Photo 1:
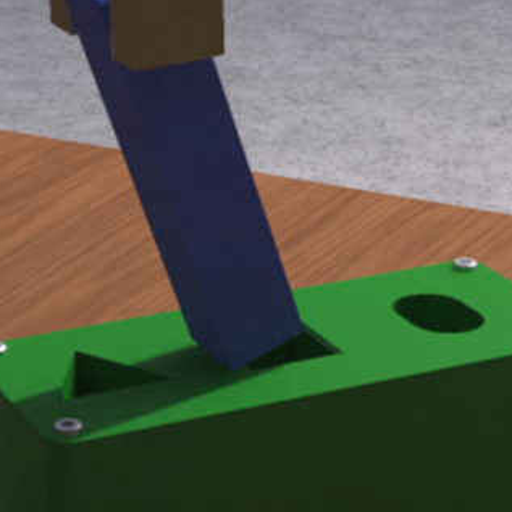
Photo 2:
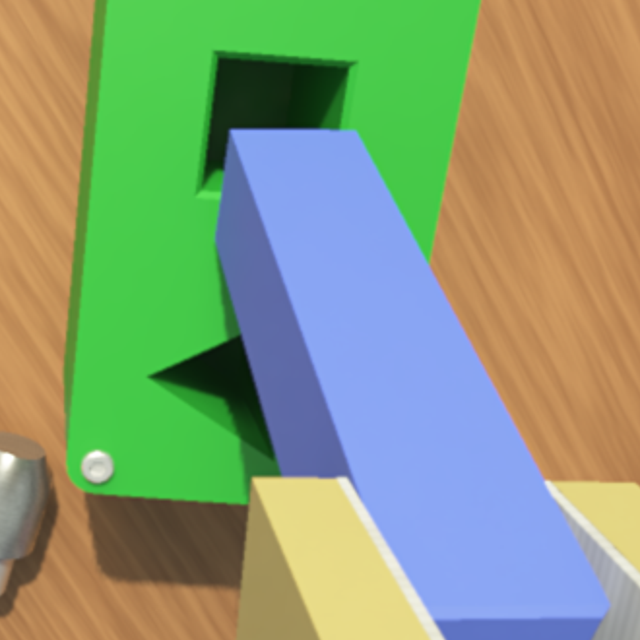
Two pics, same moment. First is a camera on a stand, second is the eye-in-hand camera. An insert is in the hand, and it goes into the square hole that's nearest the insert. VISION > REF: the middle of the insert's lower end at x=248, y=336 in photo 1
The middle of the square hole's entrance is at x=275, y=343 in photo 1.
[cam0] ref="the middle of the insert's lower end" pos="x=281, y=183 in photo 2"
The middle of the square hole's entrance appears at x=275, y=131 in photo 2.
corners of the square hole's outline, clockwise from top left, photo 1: x=214, y=335, x=296, y=320, x=338, y=352, x=254, y=368
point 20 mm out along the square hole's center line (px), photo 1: x=276, y=261
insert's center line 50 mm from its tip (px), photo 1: x=182, y=151
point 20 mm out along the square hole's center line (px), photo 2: x=301, y=146
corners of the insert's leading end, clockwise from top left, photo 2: x=234, y=132, x=347, y=133, x=326, y=232, x=219, y=231
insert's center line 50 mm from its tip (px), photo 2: x=361, y=384
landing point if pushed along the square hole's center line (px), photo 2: x=277, y=180
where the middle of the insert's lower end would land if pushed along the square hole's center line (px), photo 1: x=248, y=351

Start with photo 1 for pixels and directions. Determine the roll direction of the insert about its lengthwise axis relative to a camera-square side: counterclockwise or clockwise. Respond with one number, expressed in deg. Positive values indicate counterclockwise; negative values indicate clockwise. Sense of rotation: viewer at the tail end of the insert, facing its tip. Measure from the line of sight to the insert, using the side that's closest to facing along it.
20

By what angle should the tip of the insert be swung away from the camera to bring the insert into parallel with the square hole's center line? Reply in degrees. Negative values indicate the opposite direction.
-13

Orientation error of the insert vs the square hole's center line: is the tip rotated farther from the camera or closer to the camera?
farther

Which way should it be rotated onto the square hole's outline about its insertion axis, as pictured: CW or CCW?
CW

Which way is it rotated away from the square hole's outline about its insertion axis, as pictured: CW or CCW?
CCW

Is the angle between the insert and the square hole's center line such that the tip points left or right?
right

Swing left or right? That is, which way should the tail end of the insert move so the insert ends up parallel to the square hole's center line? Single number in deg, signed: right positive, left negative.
16

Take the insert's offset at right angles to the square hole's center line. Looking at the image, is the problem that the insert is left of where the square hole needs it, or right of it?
It's left of it.

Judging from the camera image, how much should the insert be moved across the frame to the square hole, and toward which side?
6 mm toward the right

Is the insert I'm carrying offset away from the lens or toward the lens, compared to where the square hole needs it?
It's offset toward the lens.

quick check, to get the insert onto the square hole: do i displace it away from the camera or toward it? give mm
away from the camera, 5 mm

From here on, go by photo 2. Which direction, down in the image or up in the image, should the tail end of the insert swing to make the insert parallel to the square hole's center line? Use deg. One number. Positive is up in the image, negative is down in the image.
20

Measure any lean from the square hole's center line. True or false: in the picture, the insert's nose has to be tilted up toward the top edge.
False

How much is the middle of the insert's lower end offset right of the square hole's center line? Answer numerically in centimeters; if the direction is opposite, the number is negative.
0.1

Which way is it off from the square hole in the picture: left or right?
Right
